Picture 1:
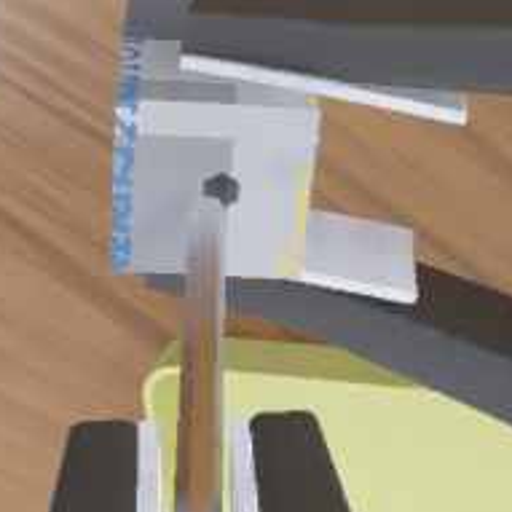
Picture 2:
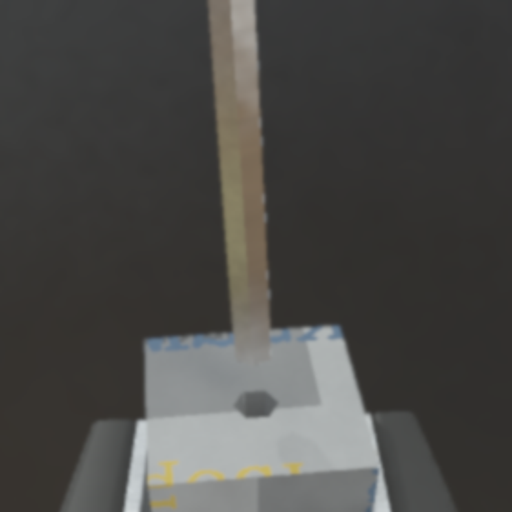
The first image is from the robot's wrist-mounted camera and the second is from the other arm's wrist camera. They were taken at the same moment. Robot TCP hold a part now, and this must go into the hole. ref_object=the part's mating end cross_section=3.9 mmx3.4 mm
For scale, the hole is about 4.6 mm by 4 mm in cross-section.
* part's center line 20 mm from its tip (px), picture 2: [241, 167]

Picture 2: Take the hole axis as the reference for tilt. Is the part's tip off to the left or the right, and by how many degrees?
The right, 2°

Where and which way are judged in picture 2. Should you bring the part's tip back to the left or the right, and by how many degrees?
The left, 2°
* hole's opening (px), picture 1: [221, 191]
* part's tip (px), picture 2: [253, 355]
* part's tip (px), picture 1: [207, 209]
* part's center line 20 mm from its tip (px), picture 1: [204, 309]
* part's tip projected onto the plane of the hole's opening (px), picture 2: [254, 393]
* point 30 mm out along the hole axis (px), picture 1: [231, 331]

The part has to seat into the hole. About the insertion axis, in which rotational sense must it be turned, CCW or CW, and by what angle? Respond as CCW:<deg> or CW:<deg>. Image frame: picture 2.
CW:24
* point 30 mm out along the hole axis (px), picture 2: [253, 122]

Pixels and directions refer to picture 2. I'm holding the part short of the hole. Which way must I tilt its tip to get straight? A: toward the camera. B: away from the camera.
B

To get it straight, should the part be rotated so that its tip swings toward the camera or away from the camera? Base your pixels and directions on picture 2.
Away from the camera
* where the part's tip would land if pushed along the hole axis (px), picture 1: [206, 190]
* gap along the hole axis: 4.9 mm

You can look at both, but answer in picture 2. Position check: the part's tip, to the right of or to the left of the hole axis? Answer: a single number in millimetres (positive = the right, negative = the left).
-0.2

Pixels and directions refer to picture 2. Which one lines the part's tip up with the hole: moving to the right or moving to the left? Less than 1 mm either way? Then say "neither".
neither

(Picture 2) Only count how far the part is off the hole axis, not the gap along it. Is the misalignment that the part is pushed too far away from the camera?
Yes

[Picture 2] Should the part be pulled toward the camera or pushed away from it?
pulled
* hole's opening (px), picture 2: [255, 404]

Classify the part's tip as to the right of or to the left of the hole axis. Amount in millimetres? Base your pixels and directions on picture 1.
left, 1.6 mm

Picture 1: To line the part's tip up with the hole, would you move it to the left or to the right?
right

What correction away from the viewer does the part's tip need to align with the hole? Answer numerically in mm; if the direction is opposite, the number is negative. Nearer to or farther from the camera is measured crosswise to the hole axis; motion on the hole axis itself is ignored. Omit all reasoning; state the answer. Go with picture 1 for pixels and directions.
0.2

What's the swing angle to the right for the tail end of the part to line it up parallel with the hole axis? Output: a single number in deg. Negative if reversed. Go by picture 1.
2

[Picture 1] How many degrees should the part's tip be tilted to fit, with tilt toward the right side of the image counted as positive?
-2°
